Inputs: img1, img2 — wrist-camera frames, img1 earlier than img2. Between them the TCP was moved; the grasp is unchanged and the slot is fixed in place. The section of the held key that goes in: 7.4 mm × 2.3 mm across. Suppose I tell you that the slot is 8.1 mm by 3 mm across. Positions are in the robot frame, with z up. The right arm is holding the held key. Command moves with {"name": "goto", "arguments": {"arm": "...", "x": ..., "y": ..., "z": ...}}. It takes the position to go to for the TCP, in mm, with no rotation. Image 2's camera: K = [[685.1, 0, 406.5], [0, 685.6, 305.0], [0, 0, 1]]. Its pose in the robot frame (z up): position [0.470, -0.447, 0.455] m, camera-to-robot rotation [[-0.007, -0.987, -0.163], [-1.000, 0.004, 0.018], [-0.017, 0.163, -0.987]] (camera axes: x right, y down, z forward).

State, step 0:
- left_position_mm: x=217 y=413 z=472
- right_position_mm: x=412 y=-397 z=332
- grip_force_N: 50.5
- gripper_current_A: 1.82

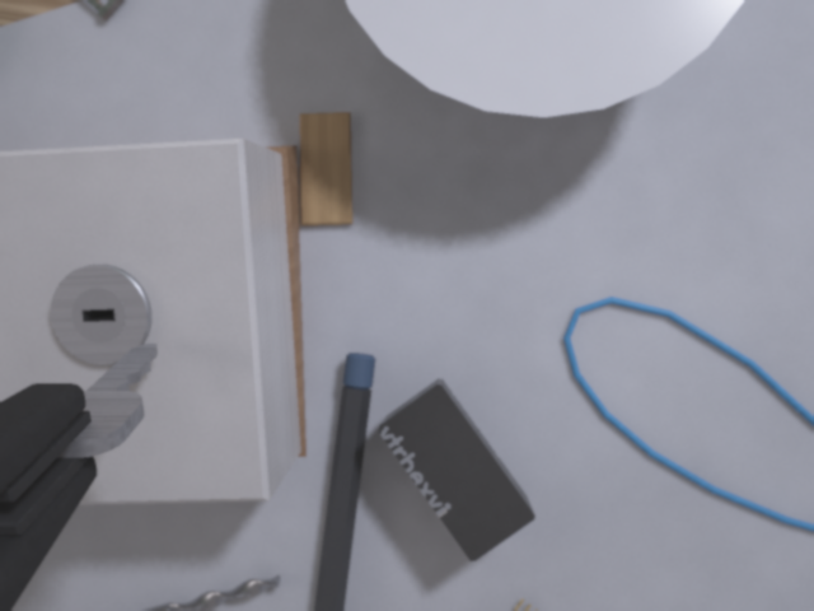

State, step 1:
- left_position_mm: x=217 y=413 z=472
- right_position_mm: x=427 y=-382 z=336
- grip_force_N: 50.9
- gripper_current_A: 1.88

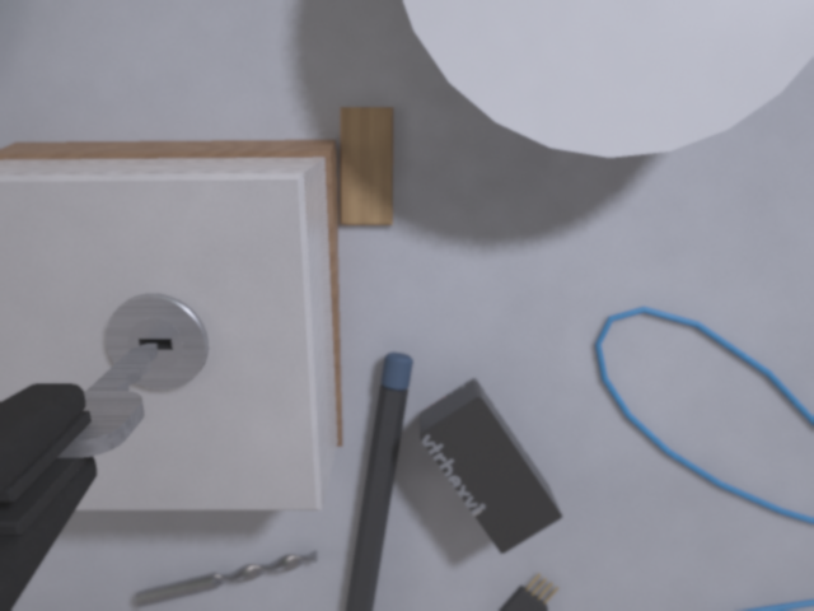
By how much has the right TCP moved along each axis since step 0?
x=15 y=15 z=4
